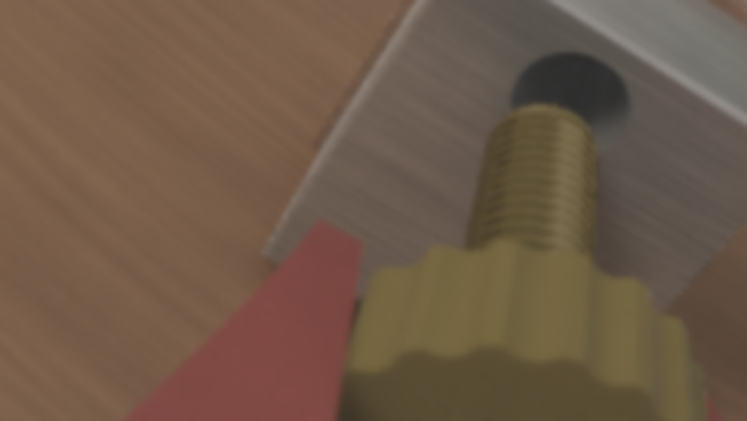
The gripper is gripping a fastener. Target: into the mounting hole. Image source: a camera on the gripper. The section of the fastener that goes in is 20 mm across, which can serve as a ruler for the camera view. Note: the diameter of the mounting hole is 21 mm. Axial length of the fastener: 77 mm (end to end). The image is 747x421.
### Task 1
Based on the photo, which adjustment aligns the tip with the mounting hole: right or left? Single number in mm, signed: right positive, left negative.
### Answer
3

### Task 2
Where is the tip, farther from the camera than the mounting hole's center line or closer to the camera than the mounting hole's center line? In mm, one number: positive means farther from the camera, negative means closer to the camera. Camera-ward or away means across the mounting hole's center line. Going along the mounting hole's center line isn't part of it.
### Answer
8

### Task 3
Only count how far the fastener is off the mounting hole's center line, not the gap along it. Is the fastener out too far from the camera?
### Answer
Yes

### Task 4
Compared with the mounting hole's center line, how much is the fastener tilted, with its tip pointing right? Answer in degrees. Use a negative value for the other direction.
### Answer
-2.0

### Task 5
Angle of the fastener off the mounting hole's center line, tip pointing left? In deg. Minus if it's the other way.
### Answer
2.0

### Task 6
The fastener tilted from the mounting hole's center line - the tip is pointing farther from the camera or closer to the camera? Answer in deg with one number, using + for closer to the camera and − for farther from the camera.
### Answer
1.2

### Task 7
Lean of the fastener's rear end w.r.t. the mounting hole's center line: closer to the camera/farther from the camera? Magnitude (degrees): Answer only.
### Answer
1.2 degrees farther
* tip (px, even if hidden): (542, 151)
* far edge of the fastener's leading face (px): (535, 193)
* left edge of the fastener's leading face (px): (490, 142)
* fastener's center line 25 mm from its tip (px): (531, 235)
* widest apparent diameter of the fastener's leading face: 104 px
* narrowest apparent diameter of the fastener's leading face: 87 px
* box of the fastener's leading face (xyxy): [490, 105, 594, 194]
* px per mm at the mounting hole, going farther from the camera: 5.1
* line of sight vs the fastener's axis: 31.7 degrees
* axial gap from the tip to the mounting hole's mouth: 2 mm
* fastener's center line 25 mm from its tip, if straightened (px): (526, 231)
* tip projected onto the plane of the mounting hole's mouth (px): (543, 144)
